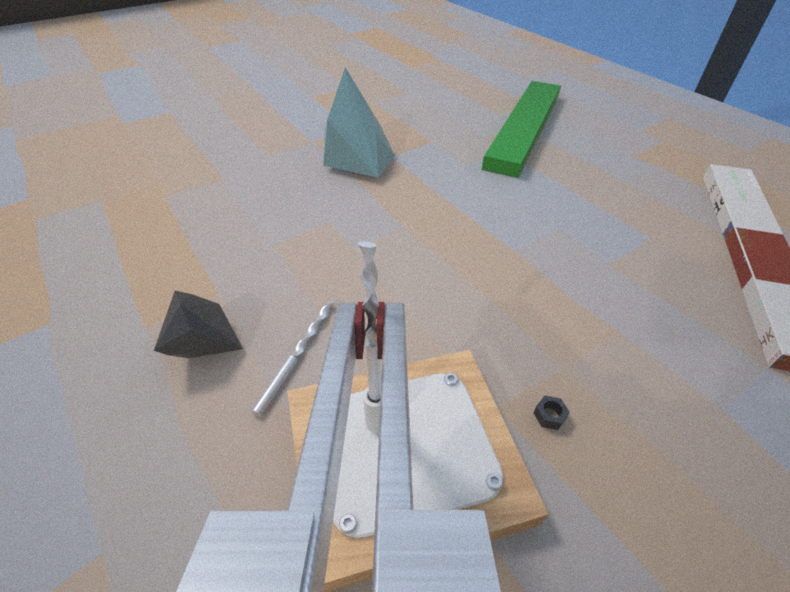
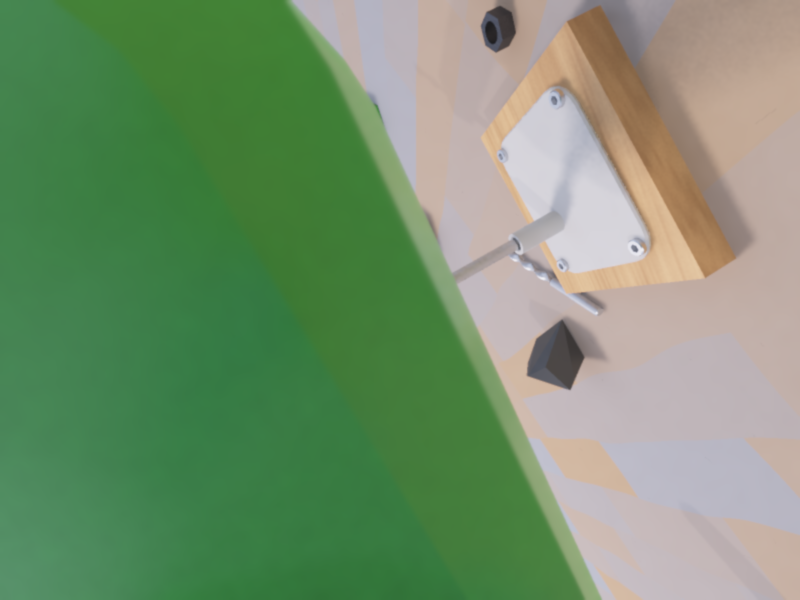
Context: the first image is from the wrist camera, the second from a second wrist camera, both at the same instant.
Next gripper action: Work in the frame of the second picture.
It's lined up and straight, so slide it straight in.
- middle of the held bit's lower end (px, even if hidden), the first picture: (375, 394)
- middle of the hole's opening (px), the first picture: (375, 395)
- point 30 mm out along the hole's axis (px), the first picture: (372, 348)
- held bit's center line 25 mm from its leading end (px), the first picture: (373, 356)
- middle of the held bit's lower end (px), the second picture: (515, 244)
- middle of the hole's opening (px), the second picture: (515, 244)
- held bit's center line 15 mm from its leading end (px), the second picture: (485, 261)
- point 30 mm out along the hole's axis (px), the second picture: (455, 278)
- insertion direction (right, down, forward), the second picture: [0.86, -0.49, 0.13]
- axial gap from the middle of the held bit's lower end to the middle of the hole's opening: 0.2 mm
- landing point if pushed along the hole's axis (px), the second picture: (515, 244)
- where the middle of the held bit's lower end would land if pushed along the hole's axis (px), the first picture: (375, 395)
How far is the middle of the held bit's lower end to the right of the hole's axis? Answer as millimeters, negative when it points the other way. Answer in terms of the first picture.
0.2
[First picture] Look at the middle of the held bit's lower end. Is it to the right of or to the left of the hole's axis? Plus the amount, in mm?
0.2 mm right
